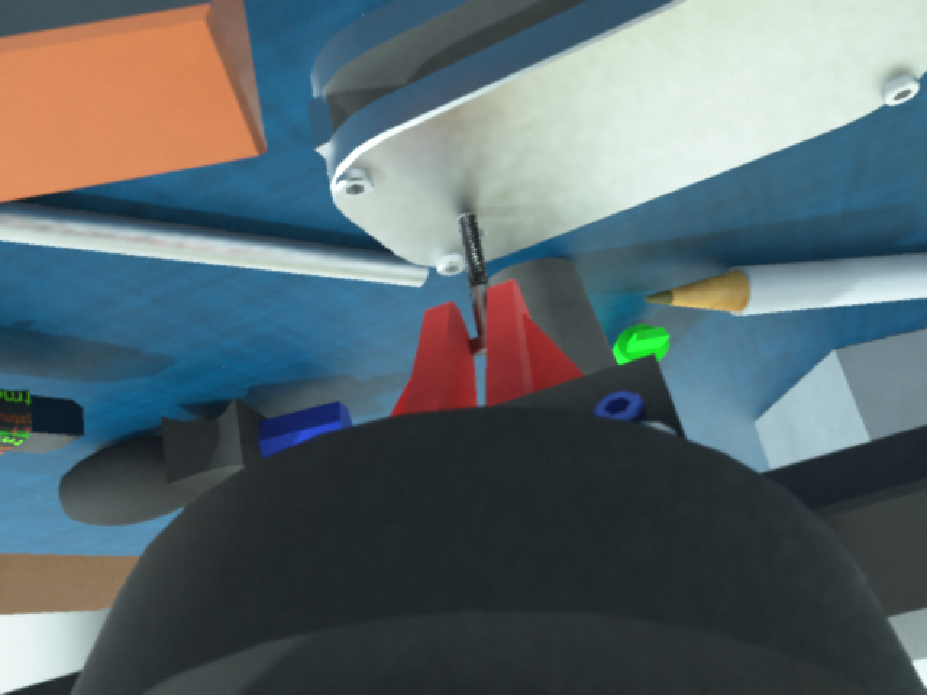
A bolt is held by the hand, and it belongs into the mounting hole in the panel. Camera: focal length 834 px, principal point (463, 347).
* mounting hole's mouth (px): (475, 234)
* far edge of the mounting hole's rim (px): (476, 239)
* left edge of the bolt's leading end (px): (456, 218)
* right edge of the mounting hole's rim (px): (486, 231)
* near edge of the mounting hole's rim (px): (474, 229)
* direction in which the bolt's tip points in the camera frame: [-0.17, -0.98, 0.15]
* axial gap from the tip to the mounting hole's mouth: 0.4 mm
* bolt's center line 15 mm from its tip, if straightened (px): (490, 312)
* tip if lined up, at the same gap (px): (476, 237)
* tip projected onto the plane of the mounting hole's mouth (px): (466, 213)
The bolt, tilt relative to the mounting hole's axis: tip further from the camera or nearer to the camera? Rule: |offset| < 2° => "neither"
nearer
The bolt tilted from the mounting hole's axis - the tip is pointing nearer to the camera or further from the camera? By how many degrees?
nearer, 11°
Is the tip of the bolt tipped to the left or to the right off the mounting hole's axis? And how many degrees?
right, 4°
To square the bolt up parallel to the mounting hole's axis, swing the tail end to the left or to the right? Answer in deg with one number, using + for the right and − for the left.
4
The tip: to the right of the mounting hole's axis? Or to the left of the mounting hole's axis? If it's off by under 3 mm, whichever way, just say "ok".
ok
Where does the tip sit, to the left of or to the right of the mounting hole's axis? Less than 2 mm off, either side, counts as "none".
none
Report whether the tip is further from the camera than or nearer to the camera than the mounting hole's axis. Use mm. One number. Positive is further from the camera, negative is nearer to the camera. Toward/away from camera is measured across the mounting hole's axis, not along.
-7.0
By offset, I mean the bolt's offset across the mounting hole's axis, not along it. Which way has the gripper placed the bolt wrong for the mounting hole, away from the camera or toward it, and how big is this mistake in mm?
Toward the camera, 7.0 mm.
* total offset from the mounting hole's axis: 7.0 mm
